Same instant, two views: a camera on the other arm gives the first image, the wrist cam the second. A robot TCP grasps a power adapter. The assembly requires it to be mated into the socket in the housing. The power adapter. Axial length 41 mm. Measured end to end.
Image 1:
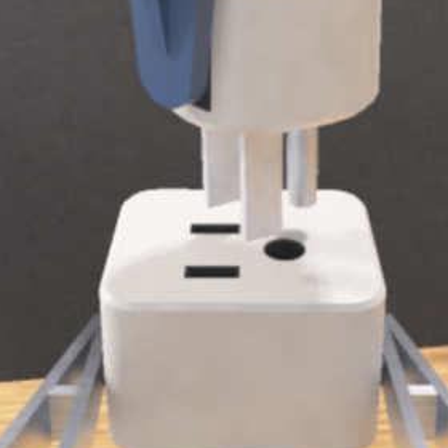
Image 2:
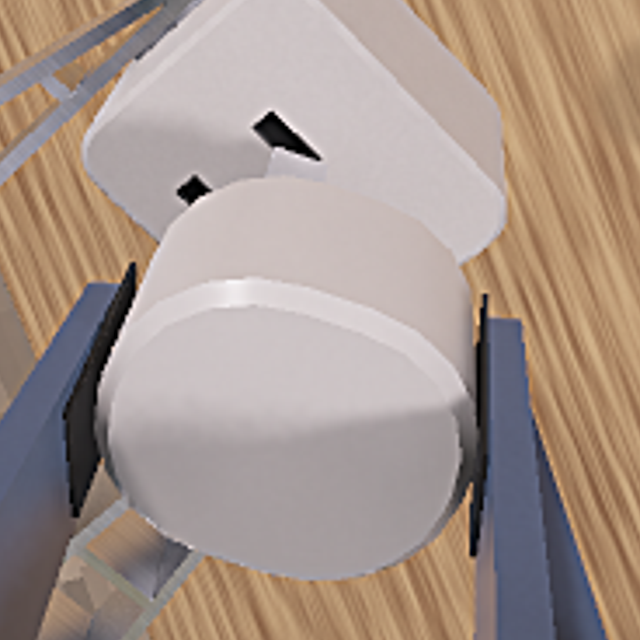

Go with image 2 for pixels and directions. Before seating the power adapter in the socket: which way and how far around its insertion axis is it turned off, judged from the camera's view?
counterclockwise 29°

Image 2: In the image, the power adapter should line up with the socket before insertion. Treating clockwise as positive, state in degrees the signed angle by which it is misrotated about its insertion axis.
-29°

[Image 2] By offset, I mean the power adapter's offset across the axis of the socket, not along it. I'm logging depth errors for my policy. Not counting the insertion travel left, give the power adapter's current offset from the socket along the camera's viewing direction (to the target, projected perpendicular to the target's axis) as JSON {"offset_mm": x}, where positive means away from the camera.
{"offset_mm": -2}

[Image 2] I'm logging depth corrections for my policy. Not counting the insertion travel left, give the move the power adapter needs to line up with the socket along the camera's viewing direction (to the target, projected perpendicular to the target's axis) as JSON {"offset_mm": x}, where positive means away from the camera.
{"offset_mm": 2}

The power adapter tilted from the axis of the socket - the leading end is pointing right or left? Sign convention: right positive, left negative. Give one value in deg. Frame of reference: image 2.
0

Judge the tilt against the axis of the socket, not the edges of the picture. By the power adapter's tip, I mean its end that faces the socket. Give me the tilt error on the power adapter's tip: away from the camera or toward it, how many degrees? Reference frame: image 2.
Away from the camera, 2°

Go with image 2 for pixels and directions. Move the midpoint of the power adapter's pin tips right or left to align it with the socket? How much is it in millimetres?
Left, 6 mm

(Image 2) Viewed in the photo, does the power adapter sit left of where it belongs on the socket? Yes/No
No
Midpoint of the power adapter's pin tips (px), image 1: [270, 212]
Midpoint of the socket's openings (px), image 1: [246, 249]
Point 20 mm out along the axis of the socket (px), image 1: [246, 131]
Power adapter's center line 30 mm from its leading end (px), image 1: [268, 29]
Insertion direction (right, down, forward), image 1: [0.00, 0.94, 0.33]
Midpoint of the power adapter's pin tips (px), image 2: [325, 222]
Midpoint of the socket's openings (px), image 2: [278, 205]
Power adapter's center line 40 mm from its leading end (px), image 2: [284, 442]
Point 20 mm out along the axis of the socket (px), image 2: [251, 300]
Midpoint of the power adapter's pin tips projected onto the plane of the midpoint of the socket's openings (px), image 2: [329, 204]
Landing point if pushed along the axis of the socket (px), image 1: [270, 234]
